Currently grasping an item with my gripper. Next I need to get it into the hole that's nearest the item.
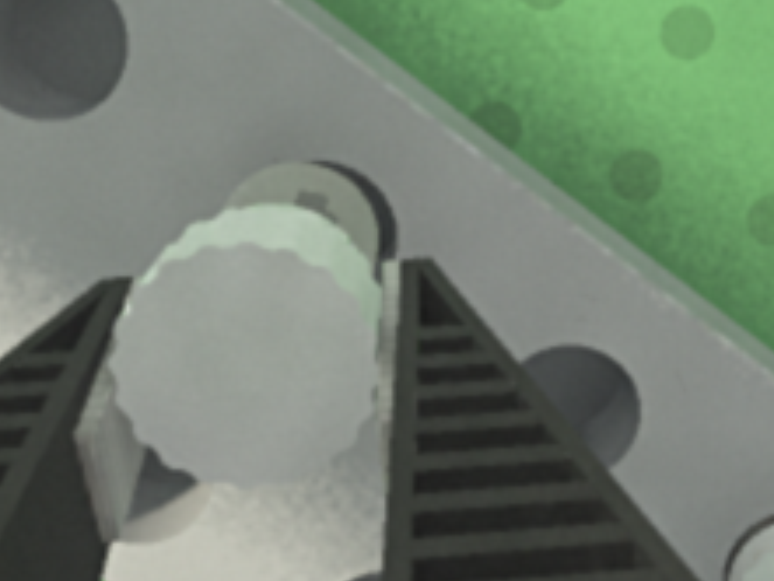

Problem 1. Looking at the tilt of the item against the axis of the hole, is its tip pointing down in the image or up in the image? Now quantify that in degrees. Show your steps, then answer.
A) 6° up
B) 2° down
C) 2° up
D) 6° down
Tip at (300, 236)
30 mm back along its center line: (269, 312)
If it were straight, that would be at (267, 303)
The difference has a component of 8.4 px down in the image
At about 9.11 px/mm, that's 8.4 / 9.11 = 0.9 mm
Its tail end leans asin(0.9 / 30) = 2° that way, so its tip points up in the image
=> C
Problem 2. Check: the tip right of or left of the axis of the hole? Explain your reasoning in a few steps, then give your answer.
Tip at (300, 236), hole at (319, 237)
Gap along the axis ≈ 6.9 mm
Pushed straight in, it lands at (306, 224)
Its miss has a component of 13.0 px left
Scale that way ≈ 7.66 px/mm
Offset = 13.0 / 7.66 = 1.7 mm
=> left
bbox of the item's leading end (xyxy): [228, 168, 370, 303]
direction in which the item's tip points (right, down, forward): [-0.10, -0.27, 0.96]
